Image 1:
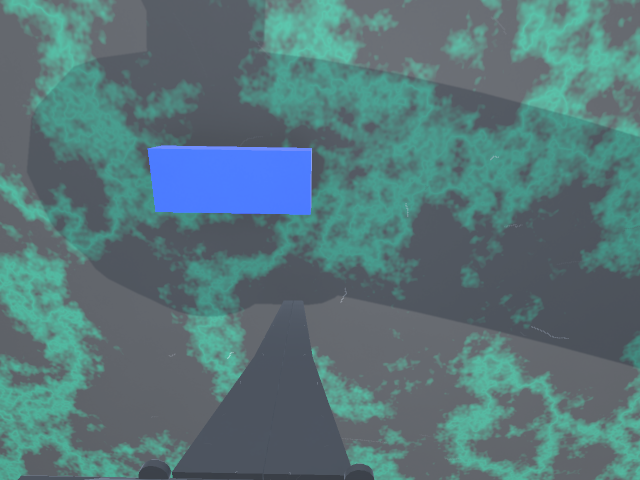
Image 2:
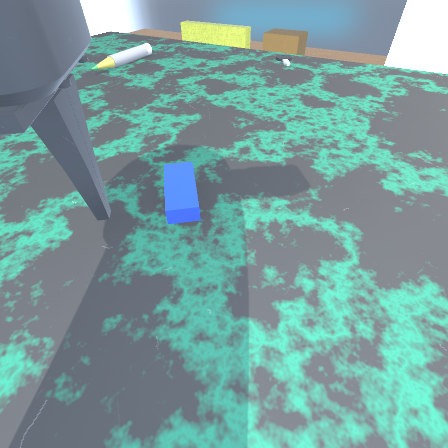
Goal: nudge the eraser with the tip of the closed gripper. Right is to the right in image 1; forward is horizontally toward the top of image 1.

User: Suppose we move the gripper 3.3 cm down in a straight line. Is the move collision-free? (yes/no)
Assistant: no
